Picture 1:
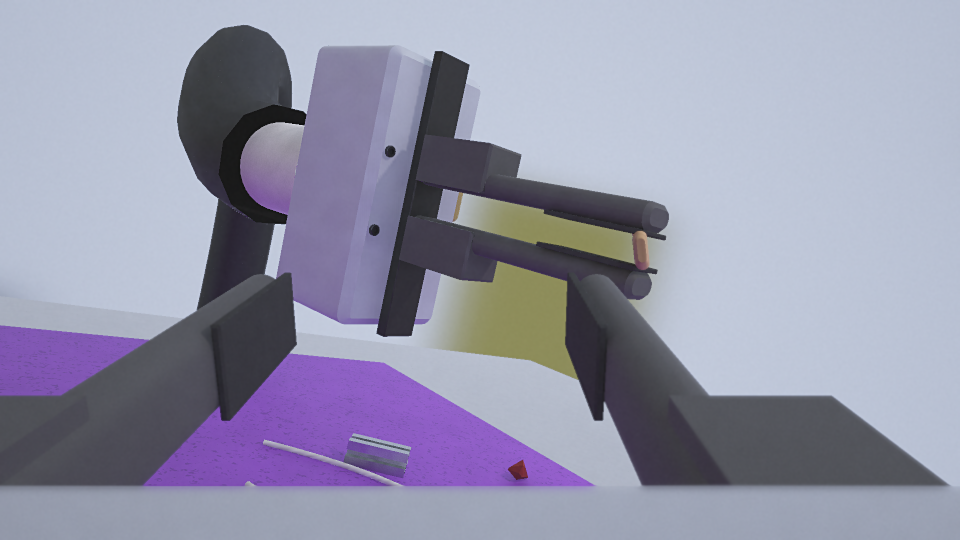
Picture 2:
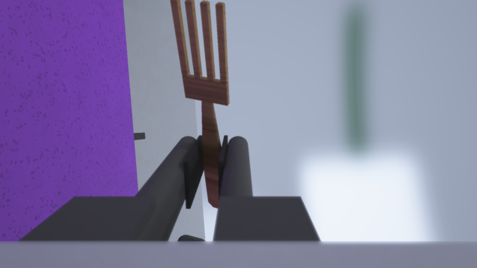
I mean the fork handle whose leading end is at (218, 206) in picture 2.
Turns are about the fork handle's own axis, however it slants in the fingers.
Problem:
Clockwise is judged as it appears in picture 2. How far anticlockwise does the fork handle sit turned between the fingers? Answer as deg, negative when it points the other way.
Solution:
-20

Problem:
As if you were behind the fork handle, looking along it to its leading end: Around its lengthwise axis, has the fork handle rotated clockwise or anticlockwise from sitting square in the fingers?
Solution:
Clockwise
